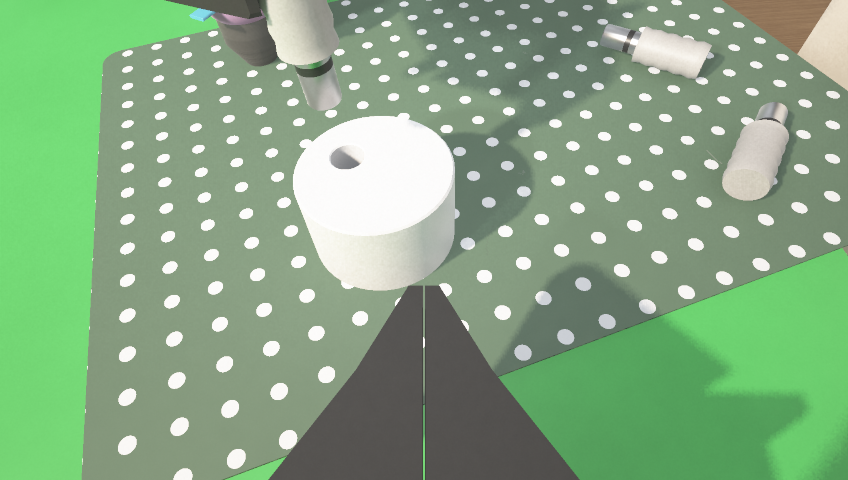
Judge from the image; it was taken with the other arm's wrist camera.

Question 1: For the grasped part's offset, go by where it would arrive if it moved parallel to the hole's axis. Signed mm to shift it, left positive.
-2.6 mm
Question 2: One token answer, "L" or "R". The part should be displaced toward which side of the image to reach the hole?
R
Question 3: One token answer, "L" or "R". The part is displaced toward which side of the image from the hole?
L
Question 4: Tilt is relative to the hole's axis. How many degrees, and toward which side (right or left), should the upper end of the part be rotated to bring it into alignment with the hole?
2° to the right
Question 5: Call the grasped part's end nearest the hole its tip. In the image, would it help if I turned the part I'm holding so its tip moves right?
No
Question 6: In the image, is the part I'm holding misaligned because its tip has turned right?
Yes
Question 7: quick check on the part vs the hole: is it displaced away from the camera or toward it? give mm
toward the camera, 3.3 mm
